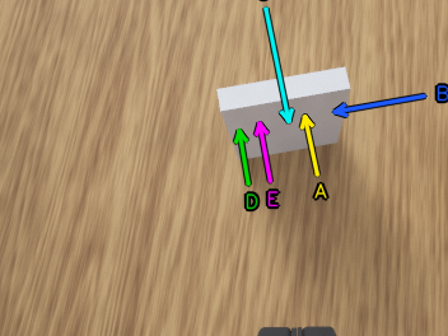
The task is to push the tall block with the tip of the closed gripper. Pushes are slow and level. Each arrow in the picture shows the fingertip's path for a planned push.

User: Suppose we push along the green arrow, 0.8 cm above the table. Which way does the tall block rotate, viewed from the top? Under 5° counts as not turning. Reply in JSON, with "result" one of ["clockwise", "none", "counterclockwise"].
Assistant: {"result": "clockwise"}
